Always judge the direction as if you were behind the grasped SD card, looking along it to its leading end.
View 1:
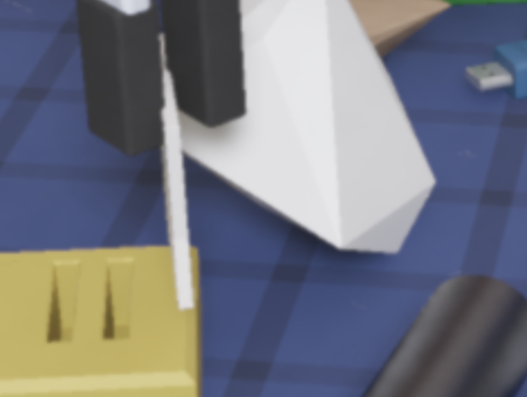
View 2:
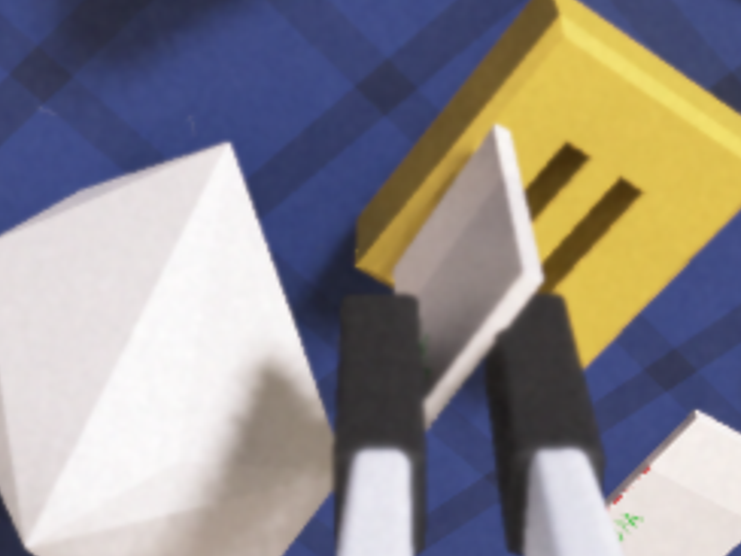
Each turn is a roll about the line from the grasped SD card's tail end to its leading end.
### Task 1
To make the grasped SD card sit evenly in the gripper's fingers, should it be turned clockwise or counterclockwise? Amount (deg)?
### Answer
counterclockwise, 30°
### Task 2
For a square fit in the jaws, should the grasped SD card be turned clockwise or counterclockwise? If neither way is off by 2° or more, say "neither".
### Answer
counterclockwise
